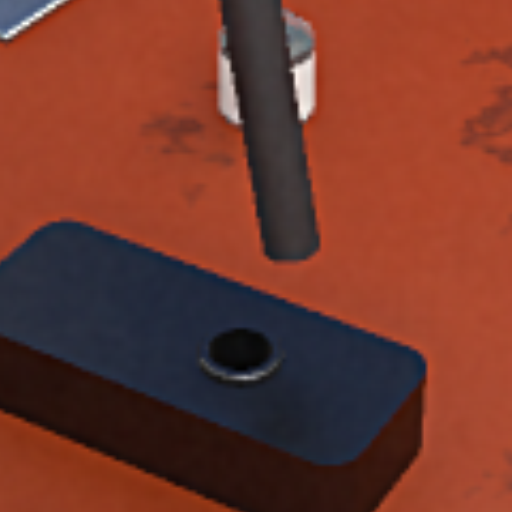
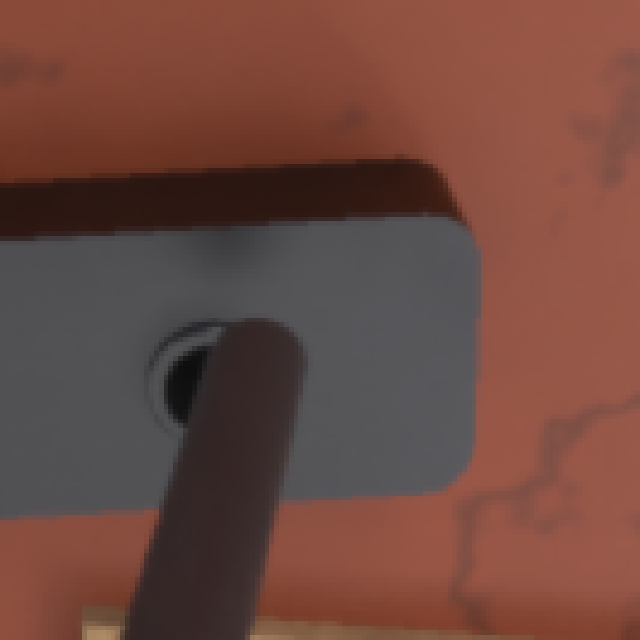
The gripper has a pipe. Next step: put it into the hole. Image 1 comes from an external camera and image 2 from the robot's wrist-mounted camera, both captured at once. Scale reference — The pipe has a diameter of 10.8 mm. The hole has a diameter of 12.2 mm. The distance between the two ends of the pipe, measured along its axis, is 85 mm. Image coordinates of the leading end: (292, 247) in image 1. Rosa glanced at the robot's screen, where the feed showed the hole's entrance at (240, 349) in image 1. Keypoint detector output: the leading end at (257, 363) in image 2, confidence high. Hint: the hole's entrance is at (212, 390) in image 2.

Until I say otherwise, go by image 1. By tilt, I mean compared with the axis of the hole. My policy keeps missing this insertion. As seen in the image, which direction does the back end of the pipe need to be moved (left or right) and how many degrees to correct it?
Right, 9 degrees
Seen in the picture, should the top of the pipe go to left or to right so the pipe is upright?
right
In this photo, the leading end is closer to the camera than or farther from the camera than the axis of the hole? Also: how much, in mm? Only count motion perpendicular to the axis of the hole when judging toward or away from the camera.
farther, 8 mm
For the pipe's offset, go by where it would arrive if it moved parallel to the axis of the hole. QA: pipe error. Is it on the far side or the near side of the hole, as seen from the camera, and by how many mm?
Far side, 8 mm
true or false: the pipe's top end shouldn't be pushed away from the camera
true
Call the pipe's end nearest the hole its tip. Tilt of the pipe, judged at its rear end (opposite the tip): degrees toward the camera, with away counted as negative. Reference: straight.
-6°
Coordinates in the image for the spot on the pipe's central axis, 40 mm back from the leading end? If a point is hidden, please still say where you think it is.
(259, 56)
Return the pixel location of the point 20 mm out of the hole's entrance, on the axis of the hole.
(240, 266)
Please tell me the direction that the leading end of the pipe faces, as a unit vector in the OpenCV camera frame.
[0.12, 0.86, 0.50]
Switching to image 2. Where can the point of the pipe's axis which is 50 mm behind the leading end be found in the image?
(196, 597)
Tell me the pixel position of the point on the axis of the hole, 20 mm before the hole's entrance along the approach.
(224, 467)
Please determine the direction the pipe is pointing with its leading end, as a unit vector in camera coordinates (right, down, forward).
[0.19, -0.48, 0.86]
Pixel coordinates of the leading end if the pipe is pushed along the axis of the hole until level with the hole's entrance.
(244, 298)
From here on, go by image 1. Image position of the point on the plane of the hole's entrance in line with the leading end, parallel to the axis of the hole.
(290, 322)
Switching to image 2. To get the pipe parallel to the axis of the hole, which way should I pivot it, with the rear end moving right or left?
right
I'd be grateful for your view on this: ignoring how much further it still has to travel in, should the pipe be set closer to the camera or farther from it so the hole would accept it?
farther
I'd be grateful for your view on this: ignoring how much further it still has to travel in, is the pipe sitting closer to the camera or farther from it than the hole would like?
closer
